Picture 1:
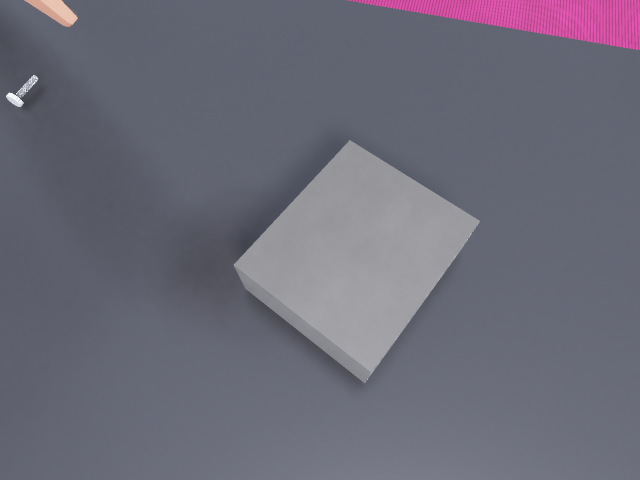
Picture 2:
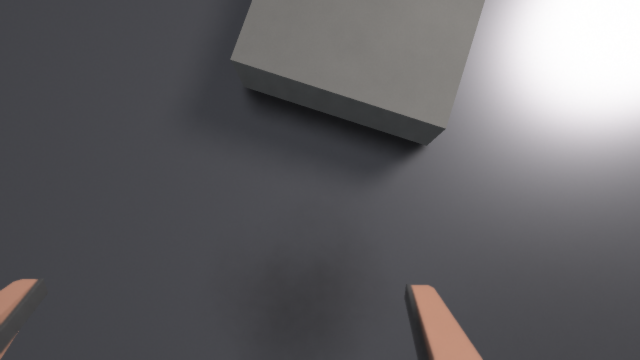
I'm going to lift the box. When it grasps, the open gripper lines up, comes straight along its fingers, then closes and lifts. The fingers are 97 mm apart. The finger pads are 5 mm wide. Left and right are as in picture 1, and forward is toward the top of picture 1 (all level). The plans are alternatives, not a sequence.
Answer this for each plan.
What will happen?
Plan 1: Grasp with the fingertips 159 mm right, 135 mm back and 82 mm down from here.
The fingers miss it, and close on air.
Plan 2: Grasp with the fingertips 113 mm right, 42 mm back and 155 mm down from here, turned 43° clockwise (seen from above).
It slips out as the fingers close.
